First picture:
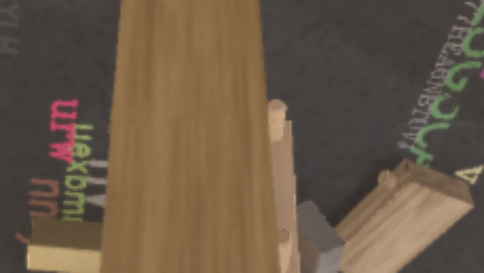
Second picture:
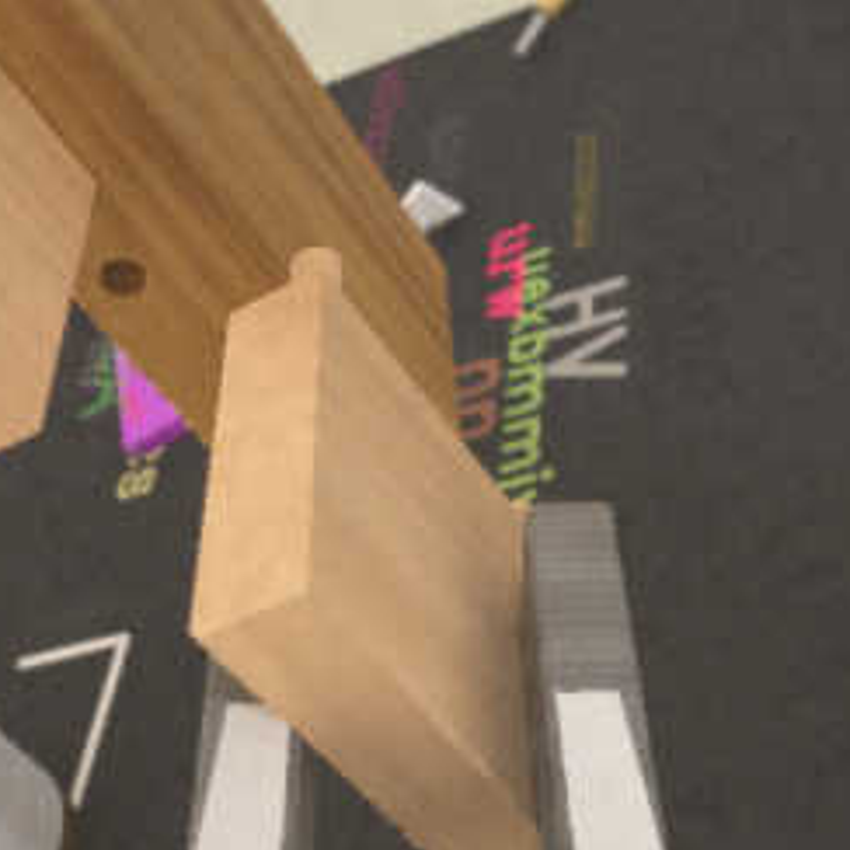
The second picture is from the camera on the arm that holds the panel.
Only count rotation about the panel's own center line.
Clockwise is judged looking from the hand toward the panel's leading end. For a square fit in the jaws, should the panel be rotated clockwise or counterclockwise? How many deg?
Clockwise, 30 deg
